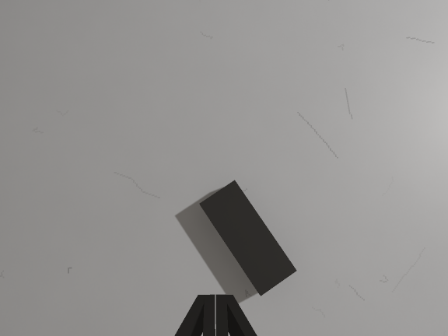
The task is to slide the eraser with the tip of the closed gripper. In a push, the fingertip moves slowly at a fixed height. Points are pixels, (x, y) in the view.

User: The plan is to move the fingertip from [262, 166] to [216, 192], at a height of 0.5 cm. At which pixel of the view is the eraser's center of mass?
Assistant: [246, 236]

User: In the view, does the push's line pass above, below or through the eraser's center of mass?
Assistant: Above it

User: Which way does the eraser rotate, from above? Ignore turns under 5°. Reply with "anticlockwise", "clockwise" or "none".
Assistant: anticlockwise
